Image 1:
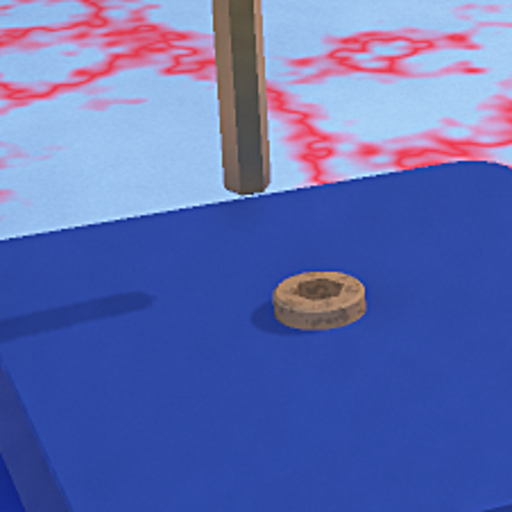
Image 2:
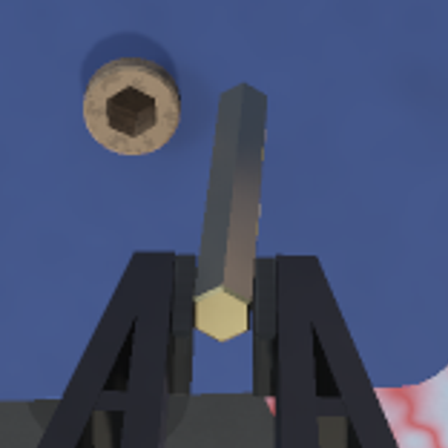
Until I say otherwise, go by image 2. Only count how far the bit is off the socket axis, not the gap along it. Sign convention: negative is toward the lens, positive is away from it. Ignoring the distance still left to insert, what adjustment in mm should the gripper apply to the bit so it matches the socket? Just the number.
6
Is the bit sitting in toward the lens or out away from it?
in
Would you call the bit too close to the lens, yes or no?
Yes
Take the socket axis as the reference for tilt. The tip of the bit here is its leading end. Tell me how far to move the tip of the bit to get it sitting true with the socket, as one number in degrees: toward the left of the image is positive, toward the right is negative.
2°
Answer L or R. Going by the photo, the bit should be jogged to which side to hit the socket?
L
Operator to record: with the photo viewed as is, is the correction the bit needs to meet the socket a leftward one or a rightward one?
Leftward
